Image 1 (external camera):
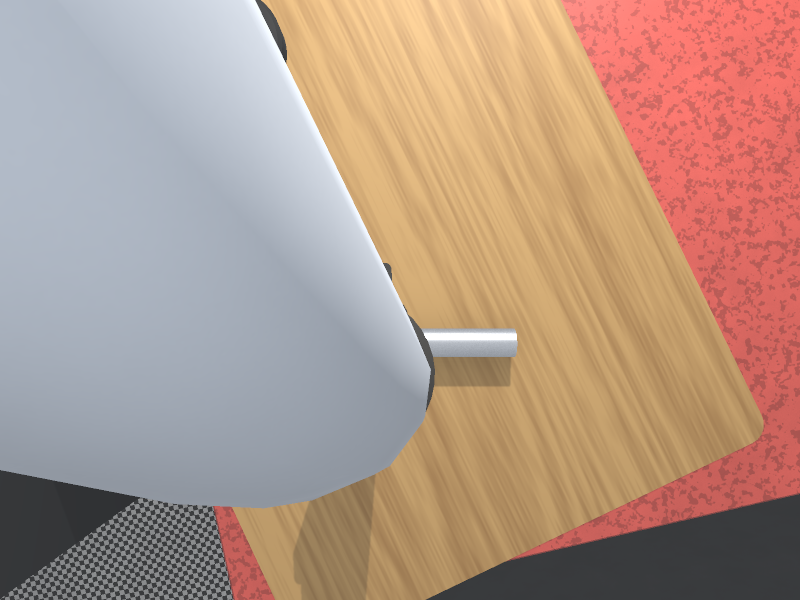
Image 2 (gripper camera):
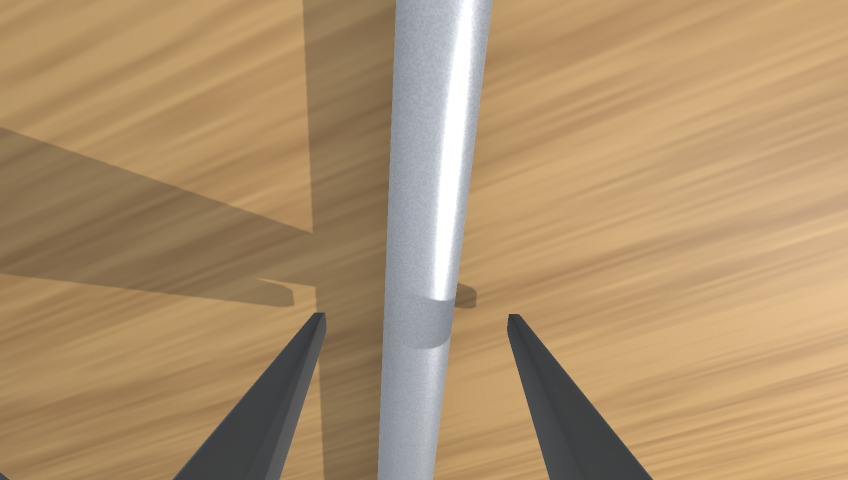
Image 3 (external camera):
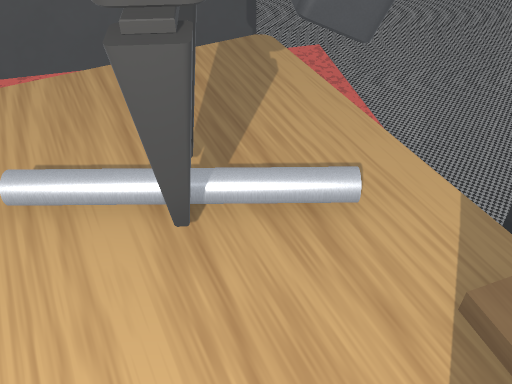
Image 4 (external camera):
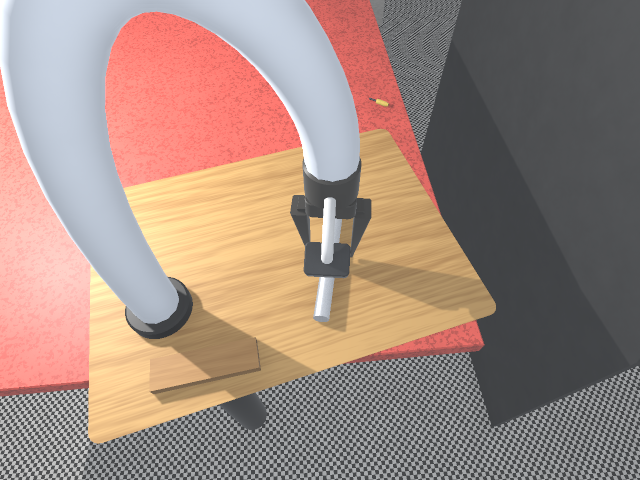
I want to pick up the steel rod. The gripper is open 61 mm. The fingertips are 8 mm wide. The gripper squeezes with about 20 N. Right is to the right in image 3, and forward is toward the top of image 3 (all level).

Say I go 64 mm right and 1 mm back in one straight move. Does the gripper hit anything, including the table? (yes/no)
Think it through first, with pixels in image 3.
Path of the gripper's tip: (184, 188) to (286, 189)
Height above the table: 9 mm to 9 mm
Nothing is in the way.
Answer: no
